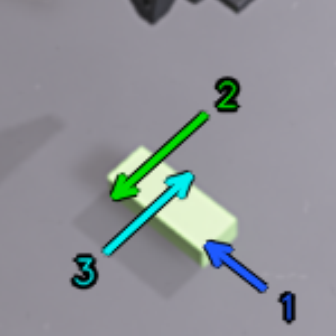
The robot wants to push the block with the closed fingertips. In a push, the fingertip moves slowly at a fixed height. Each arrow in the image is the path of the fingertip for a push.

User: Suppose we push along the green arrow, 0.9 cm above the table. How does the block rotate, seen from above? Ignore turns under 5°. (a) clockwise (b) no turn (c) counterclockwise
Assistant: c
